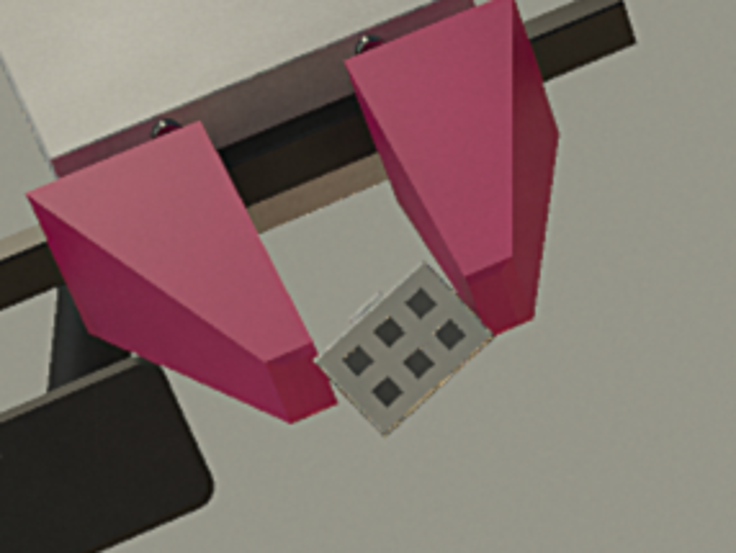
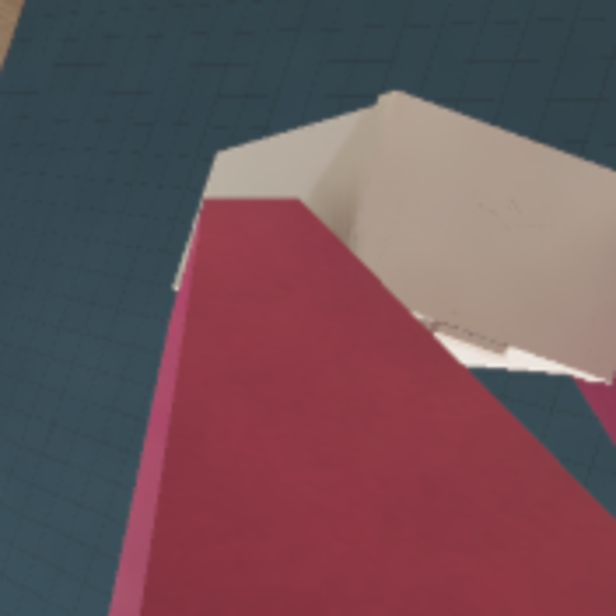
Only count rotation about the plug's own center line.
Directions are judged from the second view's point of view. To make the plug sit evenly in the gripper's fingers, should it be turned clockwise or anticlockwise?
Anticlockwise
